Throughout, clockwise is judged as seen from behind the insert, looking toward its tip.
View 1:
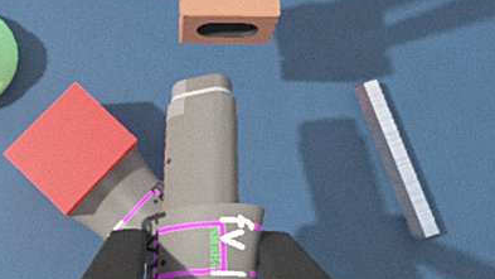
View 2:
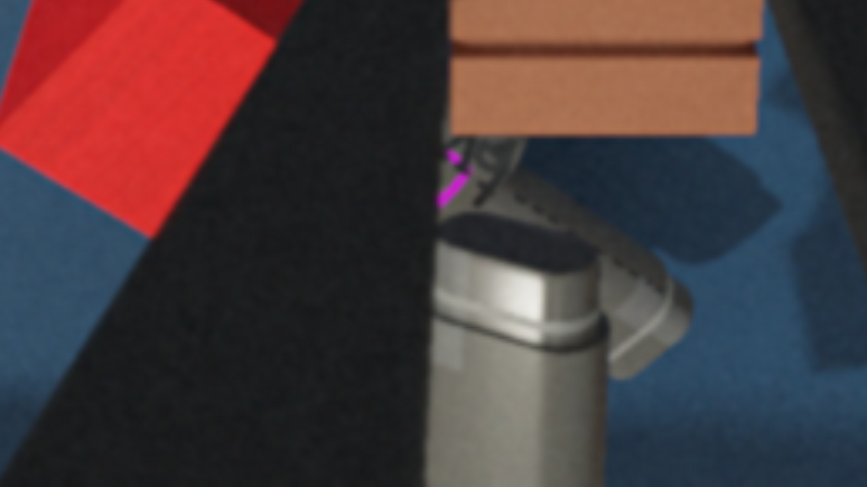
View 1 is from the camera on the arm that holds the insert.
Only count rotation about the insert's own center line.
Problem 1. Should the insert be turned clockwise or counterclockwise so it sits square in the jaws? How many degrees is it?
Clockwise, 26 deg
